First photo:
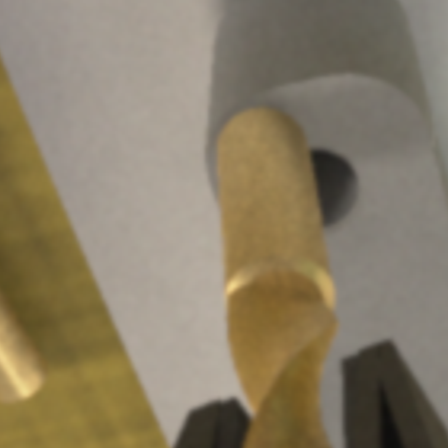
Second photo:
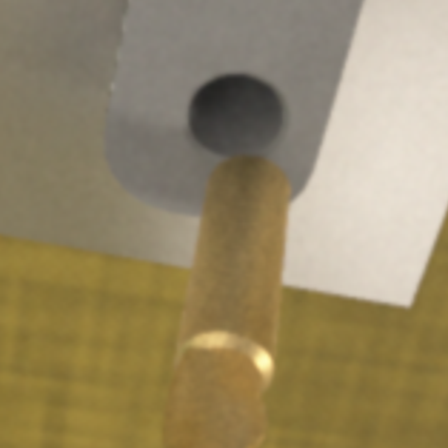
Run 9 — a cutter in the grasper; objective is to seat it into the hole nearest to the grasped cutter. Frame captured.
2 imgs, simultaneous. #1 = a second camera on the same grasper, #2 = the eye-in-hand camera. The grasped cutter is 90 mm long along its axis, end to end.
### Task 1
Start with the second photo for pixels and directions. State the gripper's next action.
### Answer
Tilt the cutter's tail end 6° right and 3° closer to the camera, pivoting on its leading end. Move the cutter 2 mm left and 11 mm closer to the camera. Then slide it straight in.
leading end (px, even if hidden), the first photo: (261, 144)
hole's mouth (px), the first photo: (310, 192)
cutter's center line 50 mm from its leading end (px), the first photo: (286, 356)
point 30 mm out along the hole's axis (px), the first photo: (316, 329)
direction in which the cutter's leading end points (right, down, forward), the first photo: [-0.07, -0.43, 0.90]
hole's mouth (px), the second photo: (235, 119)
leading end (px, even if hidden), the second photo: (249, 184)
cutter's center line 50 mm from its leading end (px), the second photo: (214, 432)
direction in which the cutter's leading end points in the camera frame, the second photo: [0.14, -0.61, 0.78]
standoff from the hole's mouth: 1 mm
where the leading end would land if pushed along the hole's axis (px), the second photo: (249, 182)
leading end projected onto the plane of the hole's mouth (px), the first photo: (262, 141)
